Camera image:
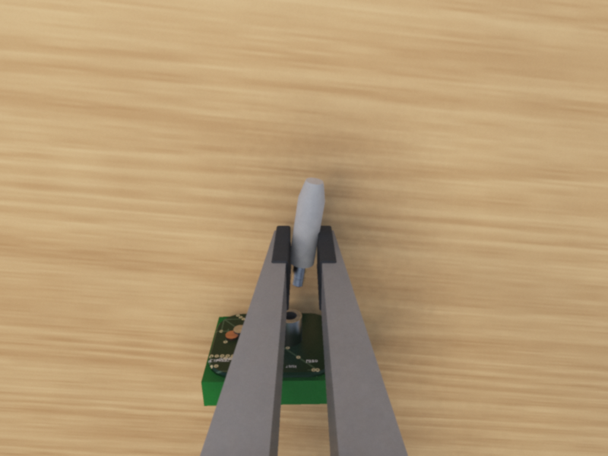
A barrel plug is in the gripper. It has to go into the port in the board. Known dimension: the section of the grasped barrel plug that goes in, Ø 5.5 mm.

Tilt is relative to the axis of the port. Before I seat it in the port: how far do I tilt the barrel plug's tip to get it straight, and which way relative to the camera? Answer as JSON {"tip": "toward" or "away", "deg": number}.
{"tip": "toward", "deg": 4}
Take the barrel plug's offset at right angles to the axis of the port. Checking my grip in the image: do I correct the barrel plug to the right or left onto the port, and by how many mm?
Left, 3.3 mm
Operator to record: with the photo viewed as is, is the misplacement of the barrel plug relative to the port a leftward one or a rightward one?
Rightward
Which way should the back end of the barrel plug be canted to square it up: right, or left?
It should be canted left.
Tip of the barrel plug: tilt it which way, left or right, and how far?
8° to the right
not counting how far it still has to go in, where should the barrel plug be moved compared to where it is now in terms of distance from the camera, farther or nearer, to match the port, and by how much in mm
farther, 2.6 mm
